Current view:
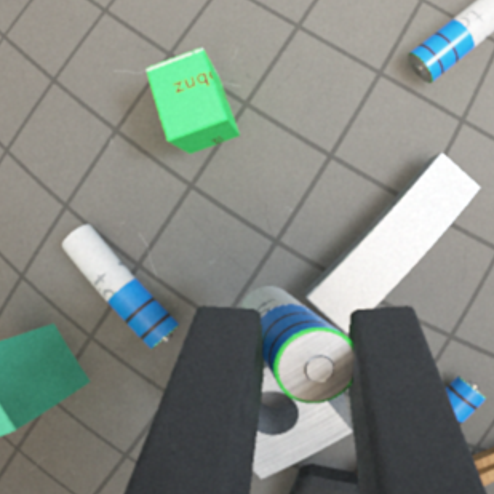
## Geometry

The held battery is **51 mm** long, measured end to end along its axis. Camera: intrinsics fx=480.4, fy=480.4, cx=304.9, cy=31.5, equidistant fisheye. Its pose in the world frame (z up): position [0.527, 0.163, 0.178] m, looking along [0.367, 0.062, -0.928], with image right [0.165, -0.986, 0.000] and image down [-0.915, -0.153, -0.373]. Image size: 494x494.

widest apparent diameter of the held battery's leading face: 54 px
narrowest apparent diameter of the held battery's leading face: 50 px
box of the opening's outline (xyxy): [245, 390, 299, 435]
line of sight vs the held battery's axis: 14.7°
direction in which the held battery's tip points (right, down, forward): [-0.23, 0.36, 0.90]
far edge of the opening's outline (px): (266, 434)
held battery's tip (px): (268, 311)
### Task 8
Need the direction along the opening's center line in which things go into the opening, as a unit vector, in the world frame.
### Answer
[0.00, 0.00, -1.00]
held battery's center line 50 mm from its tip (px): (317, 367)
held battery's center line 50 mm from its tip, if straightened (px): (245, 368)
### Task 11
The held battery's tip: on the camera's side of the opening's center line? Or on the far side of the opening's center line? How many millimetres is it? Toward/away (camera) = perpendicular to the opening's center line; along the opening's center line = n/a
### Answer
camera's side, 33.1 mm
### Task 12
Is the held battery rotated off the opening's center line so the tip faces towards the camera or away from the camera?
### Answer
away
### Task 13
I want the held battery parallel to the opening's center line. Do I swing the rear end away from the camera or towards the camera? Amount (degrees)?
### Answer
away, 3.0°
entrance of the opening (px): (272, 413)
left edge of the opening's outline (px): (245, 407)
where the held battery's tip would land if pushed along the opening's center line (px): (270, 306)
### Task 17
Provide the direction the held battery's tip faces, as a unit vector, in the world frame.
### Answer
[-0.04, 0.23, -0.97]
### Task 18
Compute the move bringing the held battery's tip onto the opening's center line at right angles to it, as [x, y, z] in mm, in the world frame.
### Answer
[-33.5, -5.9, 0.0]
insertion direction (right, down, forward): [0.00, 0.37, 0.93]
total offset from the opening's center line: 34.0 mm
